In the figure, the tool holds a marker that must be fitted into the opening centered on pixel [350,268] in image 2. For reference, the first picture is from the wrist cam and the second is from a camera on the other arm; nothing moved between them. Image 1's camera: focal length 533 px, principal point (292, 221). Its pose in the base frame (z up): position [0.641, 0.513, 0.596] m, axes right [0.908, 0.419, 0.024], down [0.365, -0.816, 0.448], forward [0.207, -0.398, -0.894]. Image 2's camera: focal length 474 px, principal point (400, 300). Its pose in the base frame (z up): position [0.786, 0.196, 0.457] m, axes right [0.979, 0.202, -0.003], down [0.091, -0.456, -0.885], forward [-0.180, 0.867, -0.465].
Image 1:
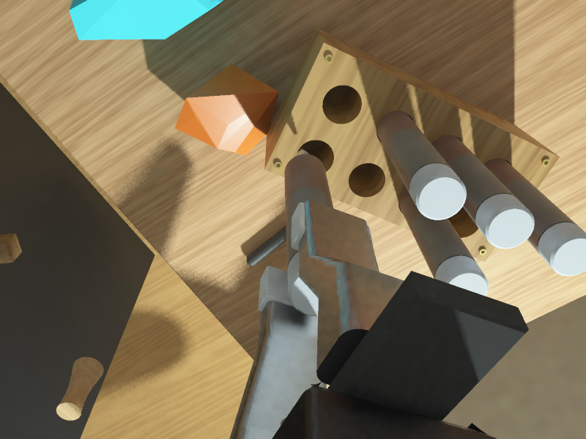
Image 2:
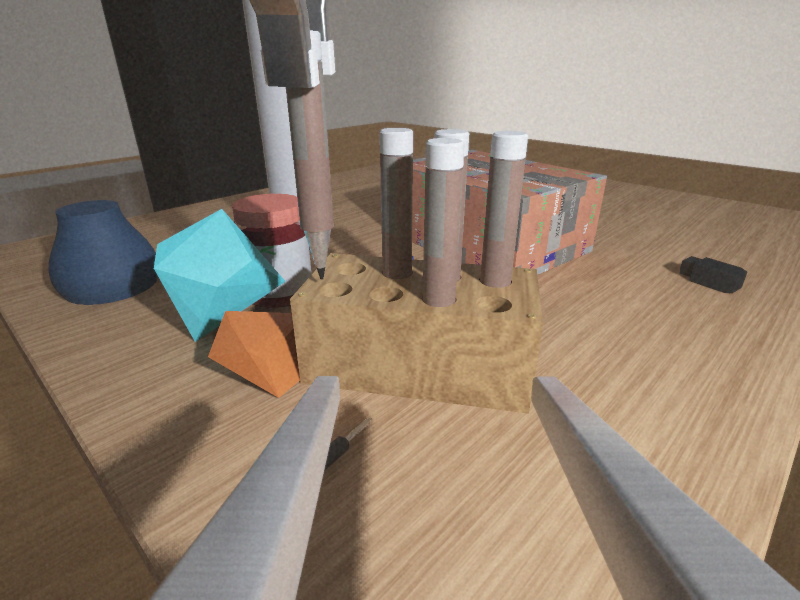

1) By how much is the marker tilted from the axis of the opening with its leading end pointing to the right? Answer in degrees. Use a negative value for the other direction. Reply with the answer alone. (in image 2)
0
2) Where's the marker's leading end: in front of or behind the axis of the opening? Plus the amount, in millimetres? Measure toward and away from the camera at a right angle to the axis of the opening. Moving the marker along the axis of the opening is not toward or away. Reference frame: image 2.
23.4 mm in front
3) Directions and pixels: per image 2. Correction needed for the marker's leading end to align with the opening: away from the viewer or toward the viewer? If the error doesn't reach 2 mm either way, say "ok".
Away
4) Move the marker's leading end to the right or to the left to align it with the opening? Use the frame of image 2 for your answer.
Right
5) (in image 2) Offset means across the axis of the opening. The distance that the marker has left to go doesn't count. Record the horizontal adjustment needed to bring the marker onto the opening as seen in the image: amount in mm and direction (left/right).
18.2 mm right
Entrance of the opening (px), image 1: (342, 104)
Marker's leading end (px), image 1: (301, 149)
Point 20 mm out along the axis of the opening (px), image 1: (346, 115)
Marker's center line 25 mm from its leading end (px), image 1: (304, 167)
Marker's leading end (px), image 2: (321, 279)
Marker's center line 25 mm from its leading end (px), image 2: (318, 239)
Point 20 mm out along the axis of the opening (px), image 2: (349, 239)
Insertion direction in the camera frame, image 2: [0.00, 0.89, 0.47]
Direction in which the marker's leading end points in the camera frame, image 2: [0.00, 0.89, 0.47]
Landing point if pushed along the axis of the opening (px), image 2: (322, 286)
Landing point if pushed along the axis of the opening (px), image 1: (301, 146)
